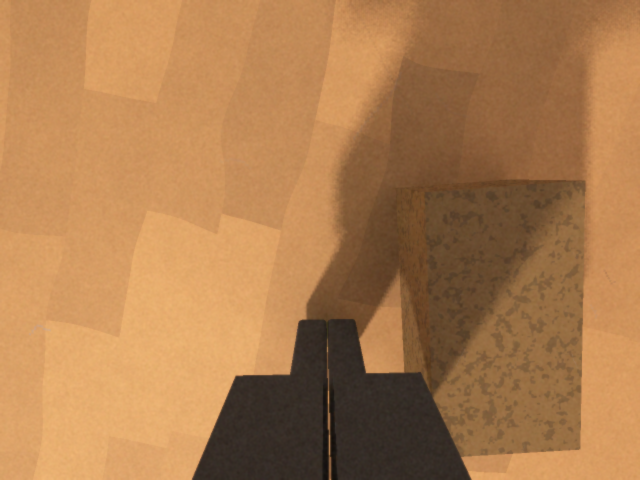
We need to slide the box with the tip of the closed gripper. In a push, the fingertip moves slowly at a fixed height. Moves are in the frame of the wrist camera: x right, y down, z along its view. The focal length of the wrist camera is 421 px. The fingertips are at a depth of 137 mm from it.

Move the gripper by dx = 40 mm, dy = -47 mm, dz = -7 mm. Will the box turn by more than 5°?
Yes.
